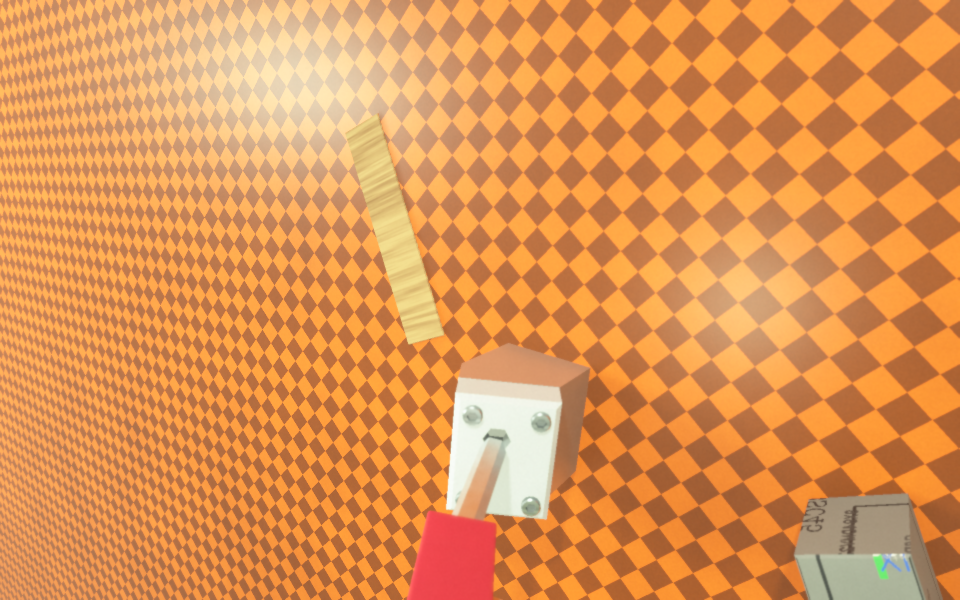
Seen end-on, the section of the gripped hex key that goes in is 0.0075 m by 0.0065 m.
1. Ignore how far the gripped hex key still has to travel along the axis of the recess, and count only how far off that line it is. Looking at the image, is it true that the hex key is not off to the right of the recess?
Yes
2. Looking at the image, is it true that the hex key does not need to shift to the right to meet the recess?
No
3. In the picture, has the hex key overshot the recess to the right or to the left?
It has overshot to the left.
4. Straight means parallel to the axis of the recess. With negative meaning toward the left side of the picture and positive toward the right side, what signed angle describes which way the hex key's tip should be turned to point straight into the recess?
-10°
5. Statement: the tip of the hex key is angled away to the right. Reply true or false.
true
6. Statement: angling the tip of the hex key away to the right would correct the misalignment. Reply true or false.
false
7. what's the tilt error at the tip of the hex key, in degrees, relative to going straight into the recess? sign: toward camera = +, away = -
+2°
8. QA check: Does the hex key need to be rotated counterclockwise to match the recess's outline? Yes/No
Yes
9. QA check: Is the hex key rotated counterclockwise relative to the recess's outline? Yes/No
No
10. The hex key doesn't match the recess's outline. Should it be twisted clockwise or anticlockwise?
anticlockwise
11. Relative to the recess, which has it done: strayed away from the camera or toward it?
away
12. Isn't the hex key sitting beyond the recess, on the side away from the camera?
Yes
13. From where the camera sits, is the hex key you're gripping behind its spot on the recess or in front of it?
Behind
